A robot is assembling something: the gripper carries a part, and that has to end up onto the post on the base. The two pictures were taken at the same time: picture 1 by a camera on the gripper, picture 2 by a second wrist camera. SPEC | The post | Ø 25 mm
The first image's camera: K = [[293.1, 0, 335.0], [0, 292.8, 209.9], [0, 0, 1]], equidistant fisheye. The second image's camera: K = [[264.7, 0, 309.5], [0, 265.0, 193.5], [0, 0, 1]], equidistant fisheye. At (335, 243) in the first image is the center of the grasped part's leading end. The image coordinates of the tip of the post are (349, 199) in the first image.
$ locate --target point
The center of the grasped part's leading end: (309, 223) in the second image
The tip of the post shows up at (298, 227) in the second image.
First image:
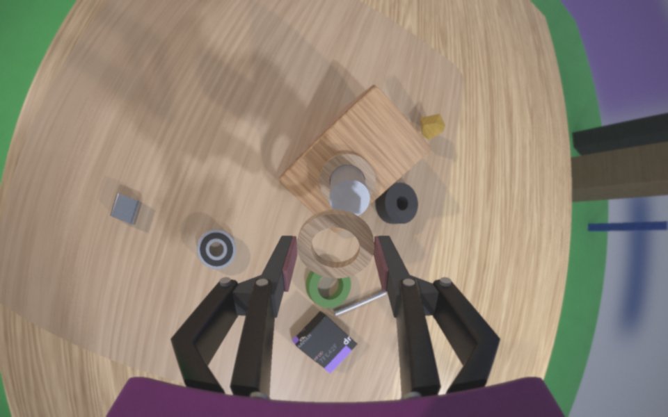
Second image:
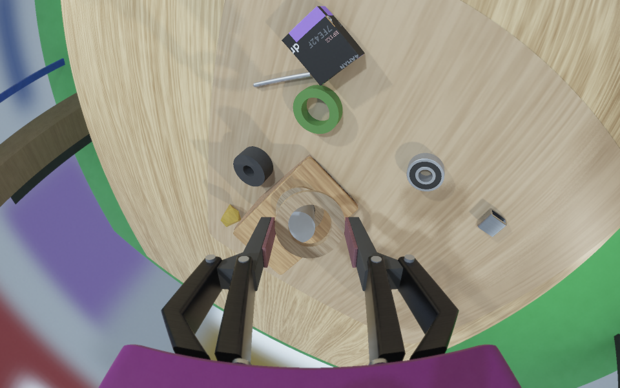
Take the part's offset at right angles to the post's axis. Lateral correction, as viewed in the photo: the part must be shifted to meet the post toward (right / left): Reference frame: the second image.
Left
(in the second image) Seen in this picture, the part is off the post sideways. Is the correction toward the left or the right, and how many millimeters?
Toward the left, 7.6 mm
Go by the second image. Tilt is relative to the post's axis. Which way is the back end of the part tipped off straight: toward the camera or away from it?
The back end is tipped toward the camera.
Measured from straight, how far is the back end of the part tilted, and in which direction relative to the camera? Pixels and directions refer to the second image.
4°, toward the camera
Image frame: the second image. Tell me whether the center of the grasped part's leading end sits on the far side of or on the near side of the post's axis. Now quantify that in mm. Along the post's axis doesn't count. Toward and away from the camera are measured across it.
Near side, 15.5 mm
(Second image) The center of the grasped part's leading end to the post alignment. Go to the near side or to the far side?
Far side
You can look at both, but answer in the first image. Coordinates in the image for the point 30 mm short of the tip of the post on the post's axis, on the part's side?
(352, 219)
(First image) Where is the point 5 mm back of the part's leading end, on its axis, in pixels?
(335, 248)
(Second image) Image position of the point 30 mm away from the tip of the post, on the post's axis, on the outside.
(295, 246)
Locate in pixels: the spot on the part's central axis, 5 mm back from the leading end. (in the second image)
(310, 226)
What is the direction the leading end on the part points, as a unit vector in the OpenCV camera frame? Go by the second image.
[-0.05, -0.20, 0.98]
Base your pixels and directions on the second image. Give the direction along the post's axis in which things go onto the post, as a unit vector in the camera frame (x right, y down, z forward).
[0.00, -0.27, 0.96]
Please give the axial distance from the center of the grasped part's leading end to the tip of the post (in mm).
28.6 mm
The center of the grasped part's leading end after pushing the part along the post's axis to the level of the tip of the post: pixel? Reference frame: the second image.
(309, 208)
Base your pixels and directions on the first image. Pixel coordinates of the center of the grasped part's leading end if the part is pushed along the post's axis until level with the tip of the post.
(335, 221)
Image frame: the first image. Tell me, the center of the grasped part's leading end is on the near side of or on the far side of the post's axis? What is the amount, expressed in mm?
Far side, 14.4 mm
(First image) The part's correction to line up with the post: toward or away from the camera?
Toward
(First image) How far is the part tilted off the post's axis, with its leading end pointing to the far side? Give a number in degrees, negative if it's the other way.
-4
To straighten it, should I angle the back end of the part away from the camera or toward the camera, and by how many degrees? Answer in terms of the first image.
Toward the camera, 4 degrees
